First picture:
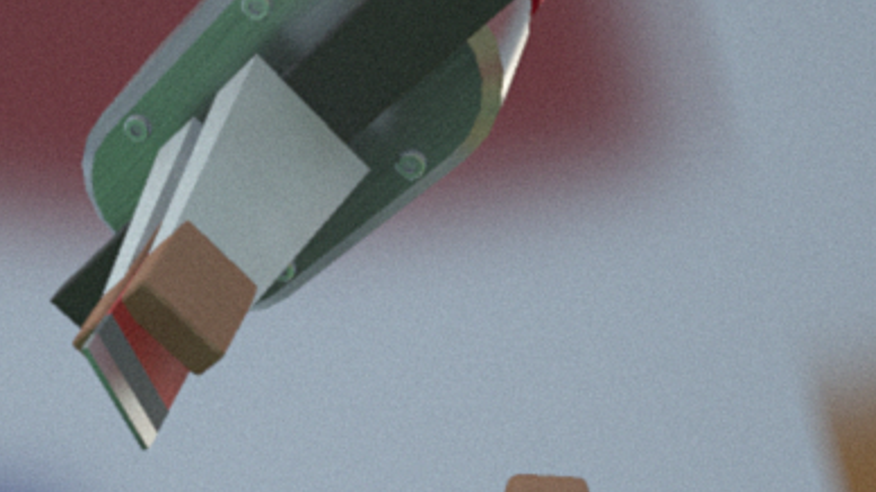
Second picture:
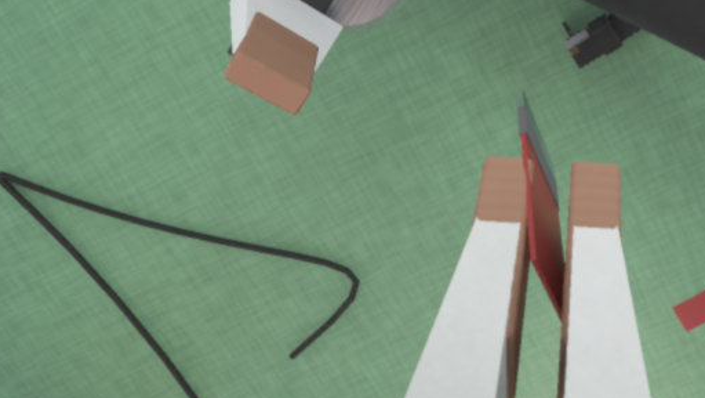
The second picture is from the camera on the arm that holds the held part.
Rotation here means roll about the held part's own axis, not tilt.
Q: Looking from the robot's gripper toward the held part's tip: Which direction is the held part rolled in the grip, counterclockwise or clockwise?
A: counterclockwise

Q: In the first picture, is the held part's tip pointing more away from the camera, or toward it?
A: toward

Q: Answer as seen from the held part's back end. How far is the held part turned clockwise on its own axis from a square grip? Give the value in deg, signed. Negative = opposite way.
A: -18

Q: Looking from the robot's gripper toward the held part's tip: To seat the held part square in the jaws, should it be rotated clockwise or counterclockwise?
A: clockwise

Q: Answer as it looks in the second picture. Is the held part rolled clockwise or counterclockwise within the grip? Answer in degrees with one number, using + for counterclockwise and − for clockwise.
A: 18

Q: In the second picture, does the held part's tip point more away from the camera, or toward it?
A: away
